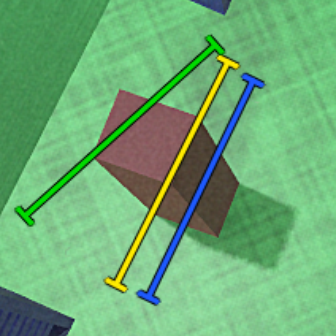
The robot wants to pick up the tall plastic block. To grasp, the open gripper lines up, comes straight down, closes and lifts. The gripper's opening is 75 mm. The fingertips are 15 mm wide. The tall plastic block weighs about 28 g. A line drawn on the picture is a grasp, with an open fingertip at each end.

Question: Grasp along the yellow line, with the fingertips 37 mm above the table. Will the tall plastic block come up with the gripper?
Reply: Yes
